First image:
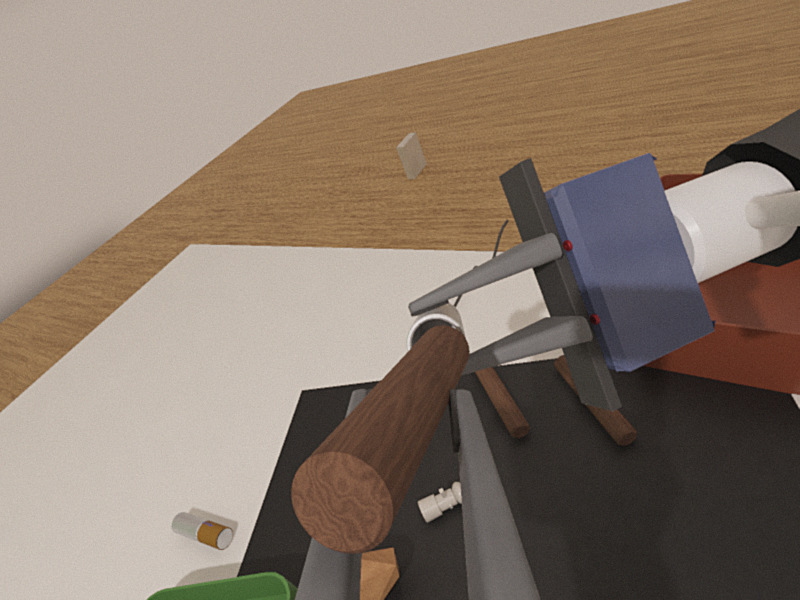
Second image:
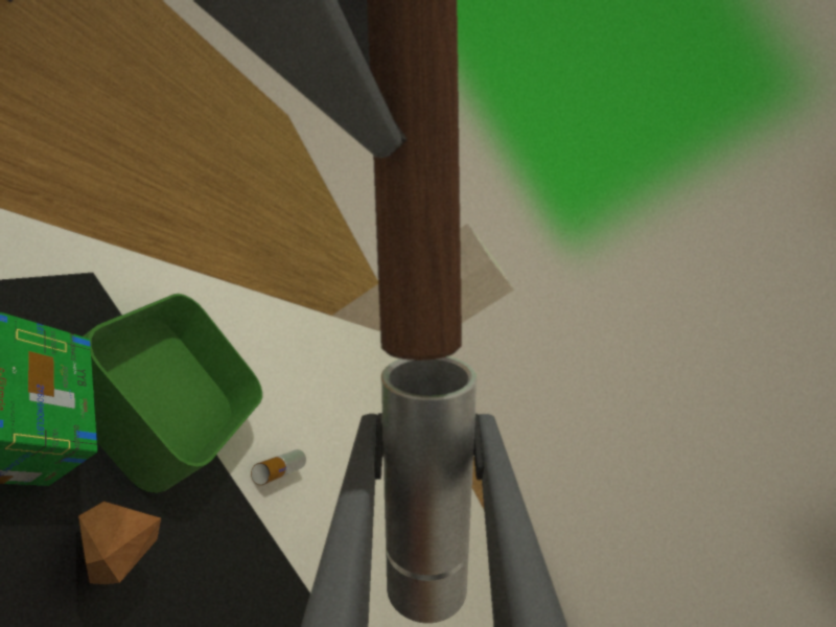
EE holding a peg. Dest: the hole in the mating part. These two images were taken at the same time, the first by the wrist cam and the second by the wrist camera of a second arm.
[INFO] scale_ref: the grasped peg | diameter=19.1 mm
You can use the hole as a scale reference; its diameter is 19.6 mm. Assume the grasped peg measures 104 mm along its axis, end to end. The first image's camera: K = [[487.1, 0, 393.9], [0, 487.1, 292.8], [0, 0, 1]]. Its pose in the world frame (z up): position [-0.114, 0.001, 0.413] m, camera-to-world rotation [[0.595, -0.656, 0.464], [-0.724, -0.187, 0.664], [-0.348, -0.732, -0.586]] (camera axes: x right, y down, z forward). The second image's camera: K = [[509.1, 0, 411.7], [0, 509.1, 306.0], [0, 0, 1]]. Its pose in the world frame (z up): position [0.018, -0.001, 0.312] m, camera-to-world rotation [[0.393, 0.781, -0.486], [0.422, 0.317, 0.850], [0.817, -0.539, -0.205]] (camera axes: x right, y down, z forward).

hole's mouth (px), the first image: [436, 344]
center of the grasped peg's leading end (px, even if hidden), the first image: [444, 349]
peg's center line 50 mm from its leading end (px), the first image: [413, 396]
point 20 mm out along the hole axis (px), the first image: [434, 353]
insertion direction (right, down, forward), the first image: [0.11, -0.06, 0.99]
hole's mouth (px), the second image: [428, 374]
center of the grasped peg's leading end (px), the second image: [421, 351]
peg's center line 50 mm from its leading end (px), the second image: [415, 130]
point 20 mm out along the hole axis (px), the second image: [429, 297]
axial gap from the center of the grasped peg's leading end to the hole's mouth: 7.6 mm
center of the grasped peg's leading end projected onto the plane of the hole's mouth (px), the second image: [421, 379]
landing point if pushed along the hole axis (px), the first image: [444, 345]
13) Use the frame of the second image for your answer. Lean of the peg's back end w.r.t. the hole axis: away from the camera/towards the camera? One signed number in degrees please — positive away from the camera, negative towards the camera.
11.0
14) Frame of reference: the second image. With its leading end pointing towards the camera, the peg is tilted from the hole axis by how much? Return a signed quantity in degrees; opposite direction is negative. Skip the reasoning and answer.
11.0
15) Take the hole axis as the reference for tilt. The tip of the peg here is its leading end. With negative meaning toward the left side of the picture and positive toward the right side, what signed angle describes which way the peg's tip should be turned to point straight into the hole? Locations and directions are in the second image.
-1.8°
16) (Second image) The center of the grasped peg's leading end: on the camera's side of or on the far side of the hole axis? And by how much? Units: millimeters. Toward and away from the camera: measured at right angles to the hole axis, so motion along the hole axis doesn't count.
camera's side, 2.9 mm
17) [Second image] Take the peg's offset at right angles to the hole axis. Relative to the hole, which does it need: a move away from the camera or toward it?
away
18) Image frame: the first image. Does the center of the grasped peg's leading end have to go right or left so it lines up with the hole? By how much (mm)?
left, 3.4 mm
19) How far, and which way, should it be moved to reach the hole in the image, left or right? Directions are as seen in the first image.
3.4 mm left
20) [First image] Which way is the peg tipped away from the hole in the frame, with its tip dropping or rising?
rising
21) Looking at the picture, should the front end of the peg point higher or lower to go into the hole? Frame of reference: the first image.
lower
